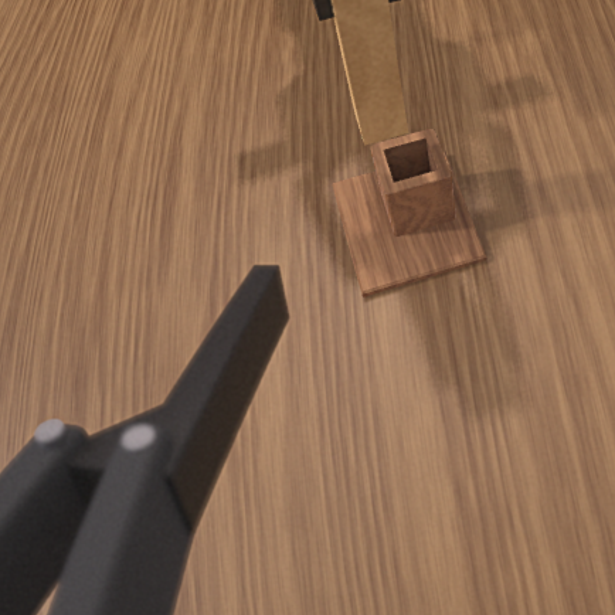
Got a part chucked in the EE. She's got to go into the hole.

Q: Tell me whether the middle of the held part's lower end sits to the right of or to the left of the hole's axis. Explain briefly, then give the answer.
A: Tip at (381, 123), hole at (409, 159)
Gap along the axis ≈ 24.0 mm
Pushed straight in, it lands at (389, 163)
Its miss has a component of 20.8 px to the left
Scale that way ≈ 2.51 px/mm
Offset = 20.8 / 2.51 = 8.3 mm
Answer: Left

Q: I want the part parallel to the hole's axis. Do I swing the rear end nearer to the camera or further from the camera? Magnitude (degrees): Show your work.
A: If it were straight, the part would be seen about 43° from end-on
It's seen about 43° from end-on
Its rear end leans 43 - 43 = 0°
Answer: 0°

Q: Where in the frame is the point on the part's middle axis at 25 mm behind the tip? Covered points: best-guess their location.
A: (372, 75)

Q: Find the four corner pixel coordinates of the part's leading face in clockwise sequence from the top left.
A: (355, 114), (397, 102), (408, 133), (364, 145)

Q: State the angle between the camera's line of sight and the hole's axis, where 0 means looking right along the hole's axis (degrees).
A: 40

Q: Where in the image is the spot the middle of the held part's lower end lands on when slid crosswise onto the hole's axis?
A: (403, 119)
